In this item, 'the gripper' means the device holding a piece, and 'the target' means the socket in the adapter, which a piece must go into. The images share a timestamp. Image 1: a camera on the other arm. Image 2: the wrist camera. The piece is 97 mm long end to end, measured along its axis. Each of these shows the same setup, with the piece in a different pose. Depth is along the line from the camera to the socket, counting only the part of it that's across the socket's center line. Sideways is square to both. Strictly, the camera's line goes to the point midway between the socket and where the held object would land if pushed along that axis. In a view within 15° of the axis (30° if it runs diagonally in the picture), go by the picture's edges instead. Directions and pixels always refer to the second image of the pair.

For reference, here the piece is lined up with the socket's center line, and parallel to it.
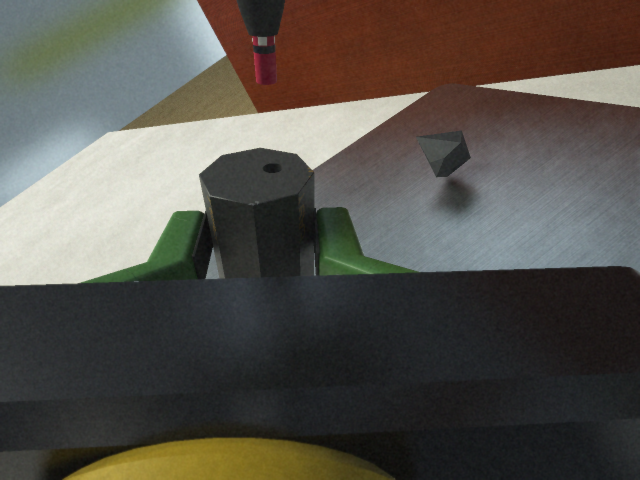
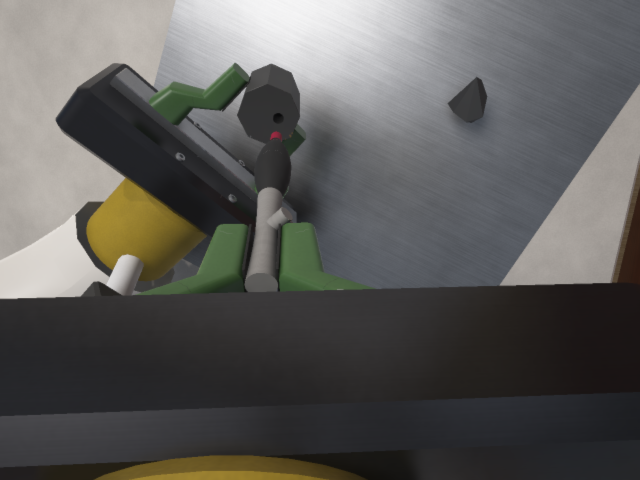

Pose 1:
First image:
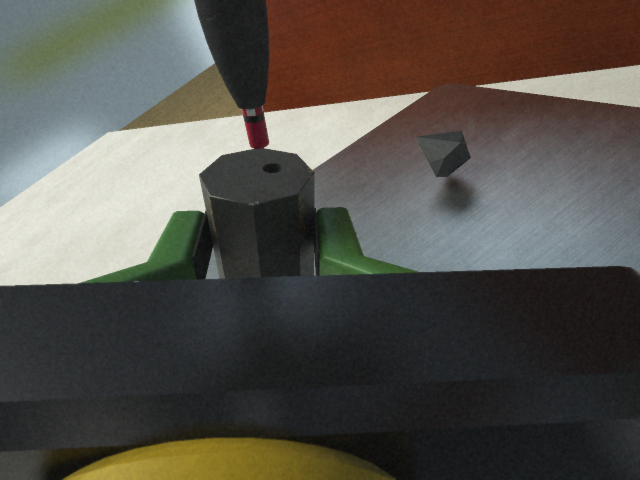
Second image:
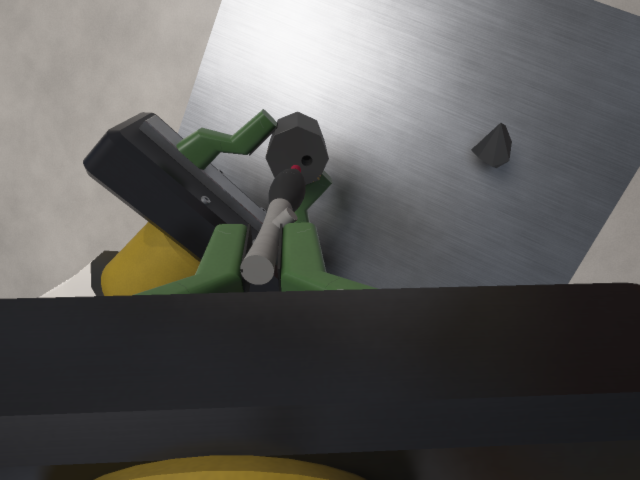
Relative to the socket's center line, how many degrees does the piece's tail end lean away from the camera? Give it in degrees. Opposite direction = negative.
-2.8
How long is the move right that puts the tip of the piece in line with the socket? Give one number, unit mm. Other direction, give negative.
5.3
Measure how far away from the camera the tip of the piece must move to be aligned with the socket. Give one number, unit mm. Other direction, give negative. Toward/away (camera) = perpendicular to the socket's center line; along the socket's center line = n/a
-1.6

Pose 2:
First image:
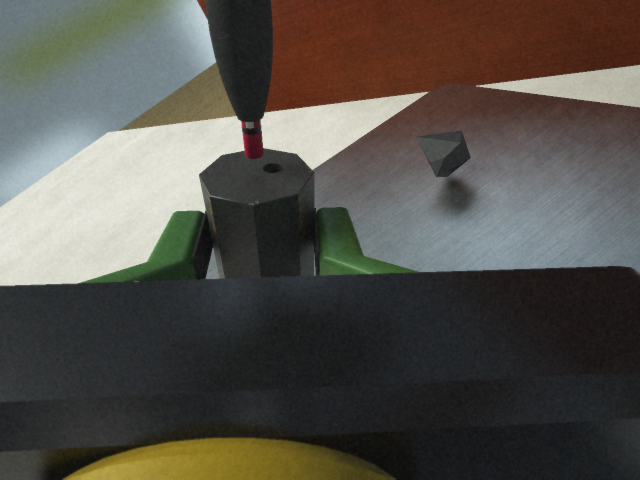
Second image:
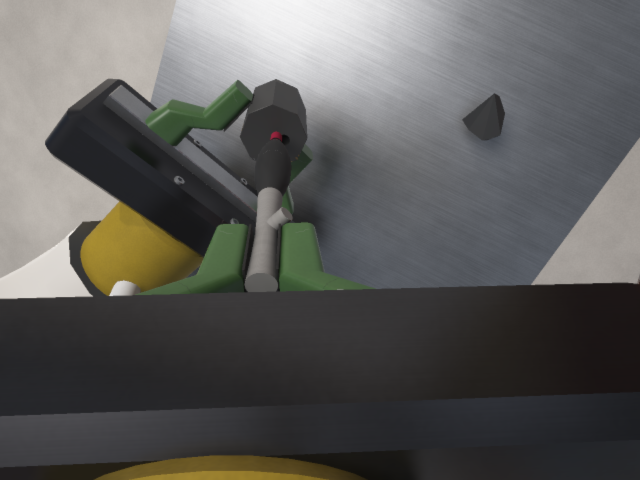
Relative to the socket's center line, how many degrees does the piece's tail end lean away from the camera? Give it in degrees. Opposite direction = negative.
-0.5
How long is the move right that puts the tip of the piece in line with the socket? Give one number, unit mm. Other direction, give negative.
3.5
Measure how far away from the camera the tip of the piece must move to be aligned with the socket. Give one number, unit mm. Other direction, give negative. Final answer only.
3.0

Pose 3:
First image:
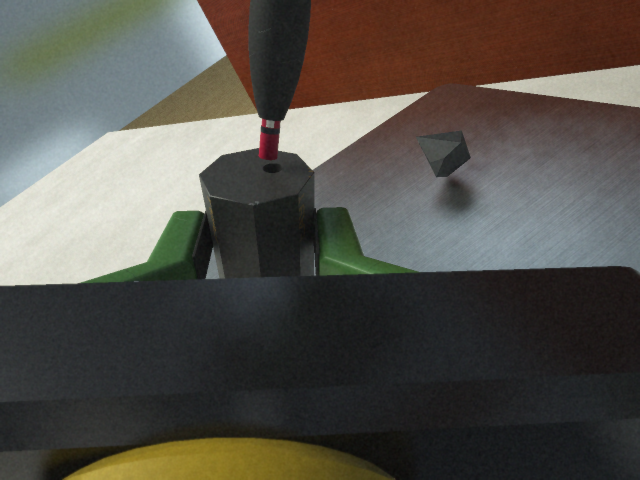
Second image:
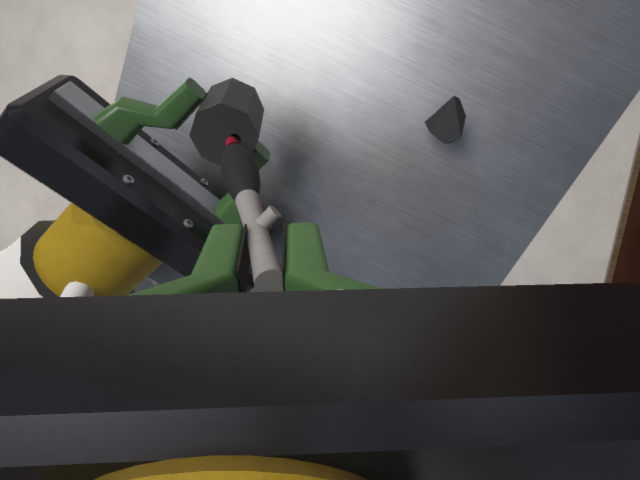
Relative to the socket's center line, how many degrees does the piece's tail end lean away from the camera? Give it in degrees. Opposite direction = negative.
-6.1
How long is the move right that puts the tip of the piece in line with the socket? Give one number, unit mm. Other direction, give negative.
1.1
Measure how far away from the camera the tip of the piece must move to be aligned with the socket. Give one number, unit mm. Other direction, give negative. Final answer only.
0.1

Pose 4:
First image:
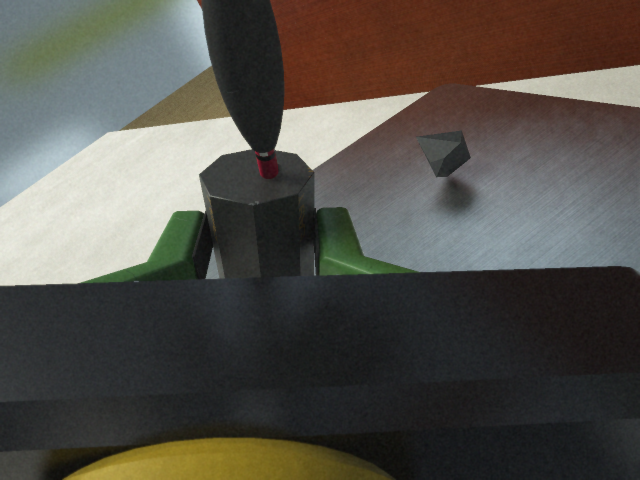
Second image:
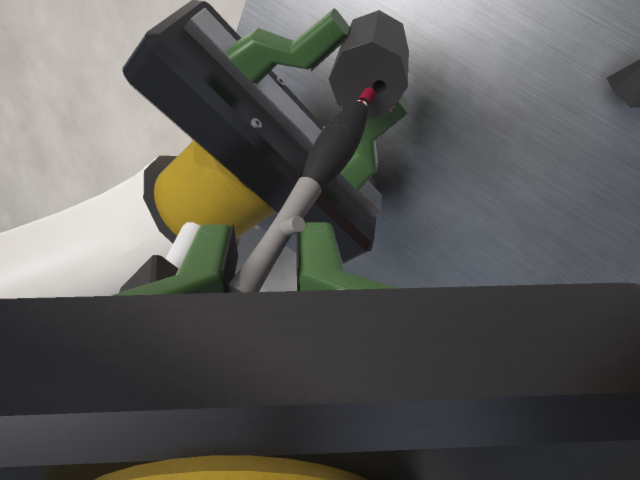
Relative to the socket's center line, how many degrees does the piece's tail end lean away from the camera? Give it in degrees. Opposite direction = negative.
11.7
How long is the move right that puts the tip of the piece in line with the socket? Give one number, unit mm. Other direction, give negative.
3.2
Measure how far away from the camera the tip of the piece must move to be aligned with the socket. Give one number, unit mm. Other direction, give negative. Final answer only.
-2.4

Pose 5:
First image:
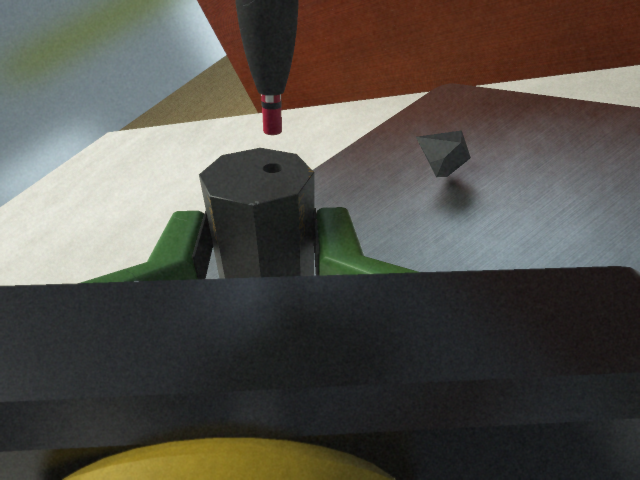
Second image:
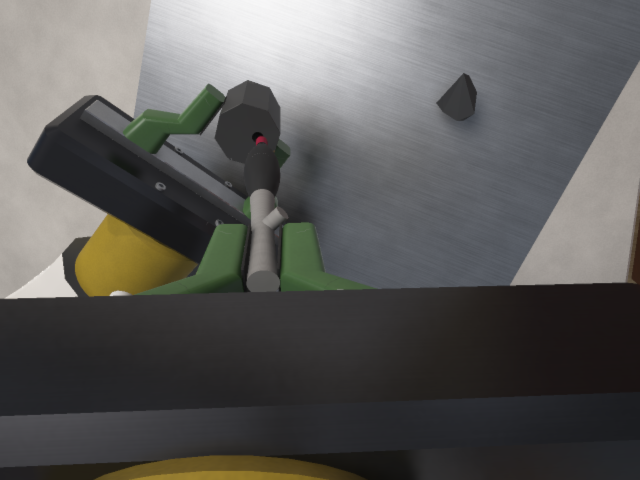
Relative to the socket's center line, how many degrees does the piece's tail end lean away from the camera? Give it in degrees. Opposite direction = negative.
-1.2
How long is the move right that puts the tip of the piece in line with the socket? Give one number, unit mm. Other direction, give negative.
-1.9
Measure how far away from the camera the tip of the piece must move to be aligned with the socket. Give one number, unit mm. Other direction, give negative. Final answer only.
2.1
